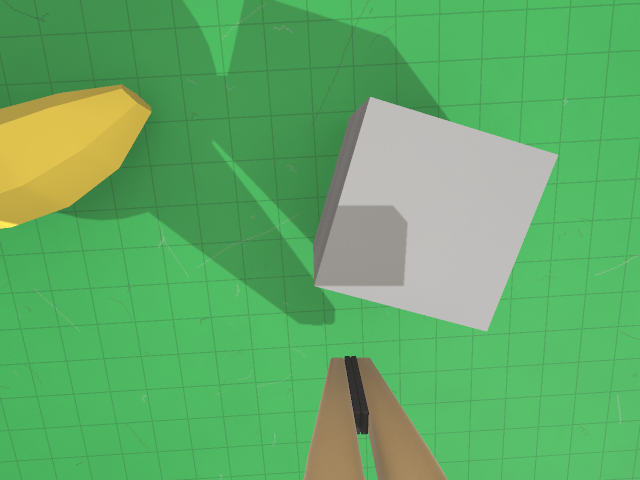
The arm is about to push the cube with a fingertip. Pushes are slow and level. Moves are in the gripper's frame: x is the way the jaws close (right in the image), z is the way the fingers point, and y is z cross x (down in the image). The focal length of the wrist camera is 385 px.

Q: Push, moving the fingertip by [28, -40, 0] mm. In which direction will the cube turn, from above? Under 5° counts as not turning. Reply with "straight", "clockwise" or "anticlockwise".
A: anticlockwise

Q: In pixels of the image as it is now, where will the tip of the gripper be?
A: [433, 258]

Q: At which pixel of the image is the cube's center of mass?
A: [408, 209]

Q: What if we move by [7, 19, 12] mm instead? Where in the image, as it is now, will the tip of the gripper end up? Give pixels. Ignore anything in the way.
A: [362, 391]
